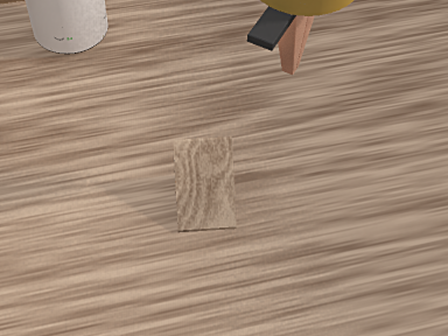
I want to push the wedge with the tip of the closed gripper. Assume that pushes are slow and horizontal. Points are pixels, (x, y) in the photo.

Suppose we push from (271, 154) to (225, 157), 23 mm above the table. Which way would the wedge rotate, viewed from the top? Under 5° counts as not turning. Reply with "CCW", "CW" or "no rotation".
CCW

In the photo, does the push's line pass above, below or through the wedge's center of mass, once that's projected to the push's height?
Above it

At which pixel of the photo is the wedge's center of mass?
(204, 181)

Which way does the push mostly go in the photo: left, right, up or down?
left
